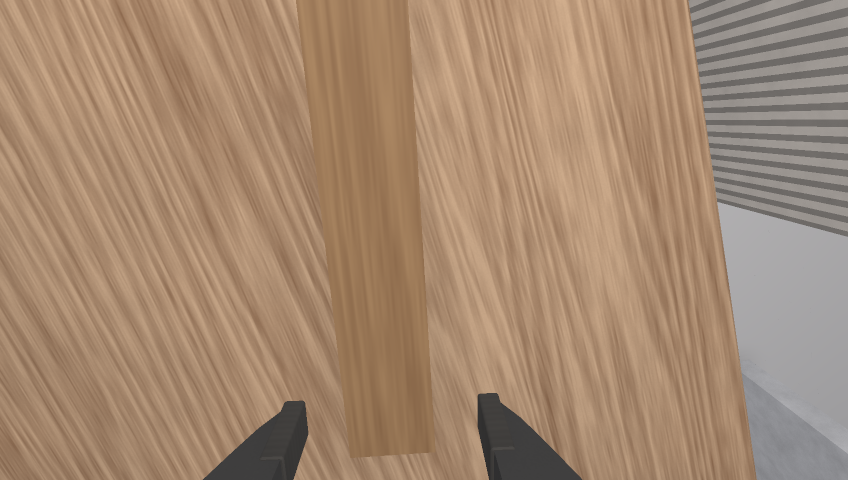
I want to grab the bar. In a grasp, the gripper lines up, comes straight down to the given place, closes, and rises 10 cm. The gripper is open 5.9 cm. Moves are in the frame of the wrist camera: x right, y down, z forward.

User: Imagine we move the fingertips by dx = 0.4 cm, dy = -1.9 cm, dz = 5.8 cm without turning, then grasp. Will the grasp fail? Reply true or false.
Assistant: true
